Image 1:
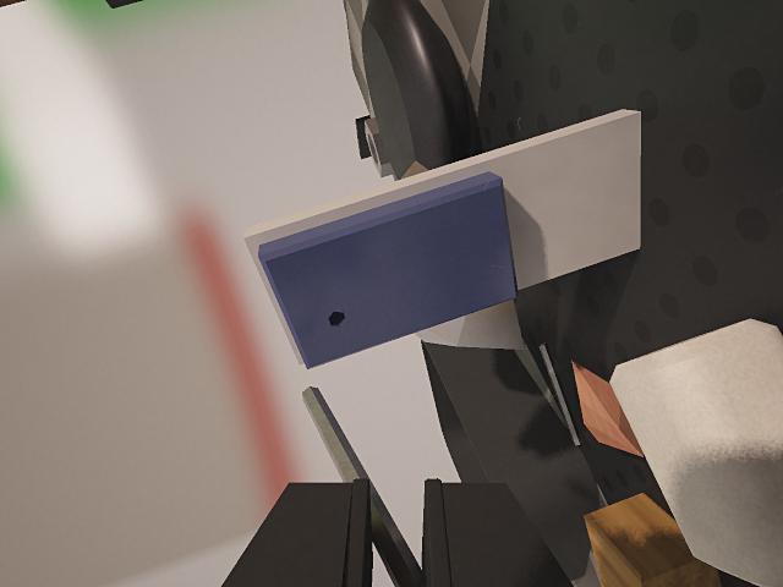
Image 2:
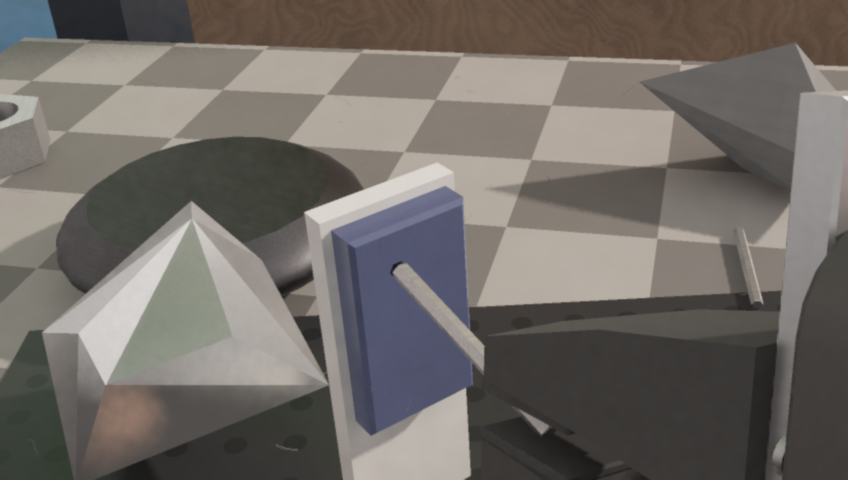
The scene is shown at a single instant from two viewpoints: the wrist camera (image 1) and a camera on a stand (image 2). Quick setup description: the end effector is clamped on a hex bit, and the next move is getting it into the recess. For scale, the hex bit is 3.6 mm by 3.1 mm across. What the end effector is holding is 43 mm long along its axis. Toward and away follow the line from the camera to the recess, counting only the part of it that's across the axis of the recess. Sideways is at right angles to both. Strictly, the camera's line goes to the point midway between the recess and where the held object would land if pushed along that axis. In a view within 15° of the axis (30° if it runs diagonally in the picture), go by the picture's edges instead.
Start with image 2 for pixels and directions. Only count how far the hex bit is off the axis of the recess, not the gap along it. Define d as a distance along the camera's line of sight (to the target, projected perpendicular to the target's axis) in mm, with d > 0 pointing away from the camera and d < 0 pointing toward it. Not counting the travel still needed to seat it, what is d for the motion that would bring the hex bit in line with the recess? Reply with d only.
11
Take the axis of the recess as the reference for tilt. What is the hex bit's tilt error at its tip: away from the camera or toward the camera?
The tip is off by 10.8° toward the camera.
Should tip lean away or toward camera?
away
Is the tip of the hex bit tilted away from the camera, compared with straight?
No
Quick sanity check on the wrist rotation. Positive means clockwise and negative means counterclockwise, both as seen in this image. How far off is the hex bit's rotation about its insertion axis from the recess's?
13.9°
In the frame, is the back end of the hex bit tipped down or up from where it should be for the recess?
down
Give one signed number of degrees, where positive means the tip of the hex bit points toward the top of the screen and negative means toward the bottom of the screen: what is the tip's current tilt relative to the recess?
7.9
